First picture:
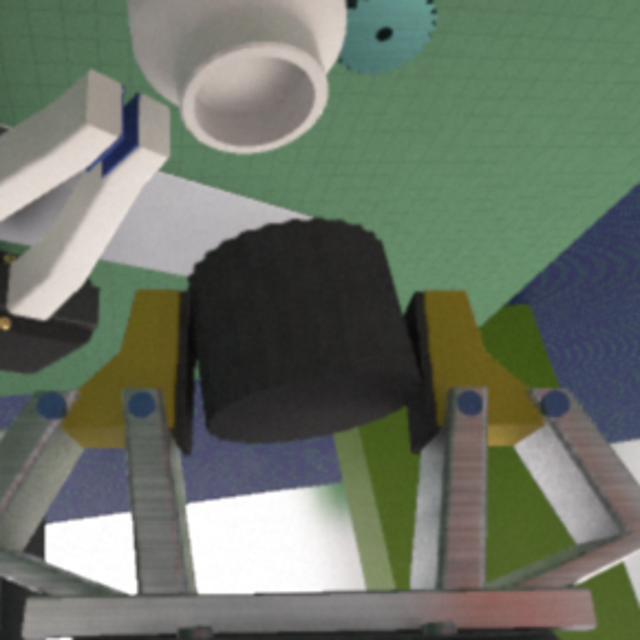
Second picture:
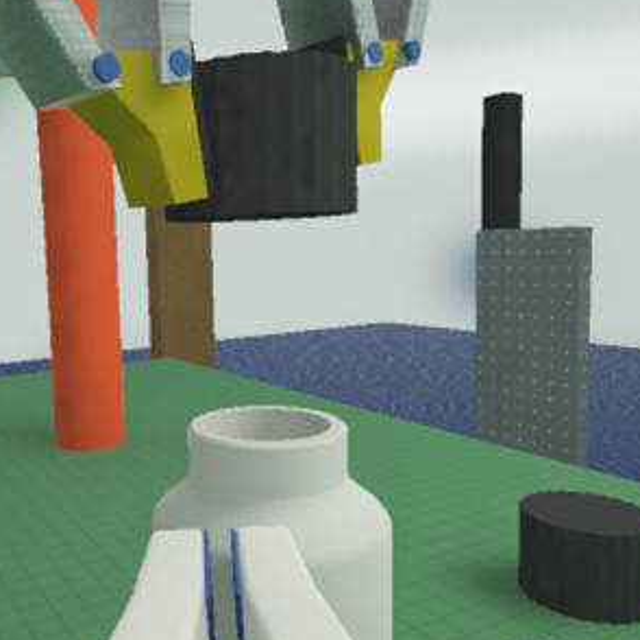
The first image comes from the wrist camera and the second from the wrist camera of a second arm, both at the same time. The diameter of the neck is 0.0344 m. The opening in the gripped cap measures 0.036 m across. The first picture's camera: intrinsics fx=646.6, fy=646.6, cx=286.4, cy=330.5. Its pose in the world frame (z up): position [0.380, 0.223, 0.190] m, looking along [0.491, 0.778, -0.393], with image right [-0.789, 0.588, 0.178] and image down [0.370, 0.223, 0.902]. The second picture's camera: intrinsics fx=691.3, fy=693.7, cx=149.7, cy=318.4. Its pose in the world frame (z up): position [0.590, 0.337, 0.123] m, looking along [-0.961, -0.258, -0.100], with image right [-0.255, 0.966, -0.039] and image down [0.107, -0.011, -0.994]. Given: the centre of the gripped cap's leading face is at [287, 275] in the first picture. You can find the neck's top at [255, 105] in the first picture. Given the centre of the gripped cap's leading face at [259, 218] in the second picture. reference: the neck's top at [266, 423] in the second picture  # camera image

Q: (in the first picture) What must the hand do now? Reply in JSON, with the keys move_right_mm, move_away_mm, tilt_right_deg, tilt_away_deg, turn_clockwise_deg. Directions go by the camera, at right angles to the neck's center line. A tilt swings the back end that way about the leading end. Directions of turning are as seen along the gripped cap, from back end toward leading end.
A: {"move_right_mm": 0.7, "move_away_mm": 0.1, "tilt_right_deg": 0, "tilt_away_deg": 0, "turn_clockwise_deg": 0}
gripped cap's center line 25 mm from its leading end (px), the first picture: [310, 391]
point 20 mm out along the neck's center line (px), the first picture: [269, 175]
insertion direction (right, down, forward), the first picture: [-0.18, -0.90, 0.39]
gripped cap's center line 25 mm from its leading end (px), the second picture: [256, 97]
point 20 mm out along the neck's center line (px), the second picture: [264, 333]
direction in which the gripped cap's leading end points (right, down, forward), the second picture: [0.04, 0.99, 0.10]
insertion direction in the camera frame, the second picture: [0.04, 0.99, 0.10]
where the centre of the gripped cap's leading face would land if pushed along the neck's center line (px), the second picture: [263, 423]
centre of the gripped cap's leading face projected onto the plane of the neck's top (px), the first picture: [252, 105]
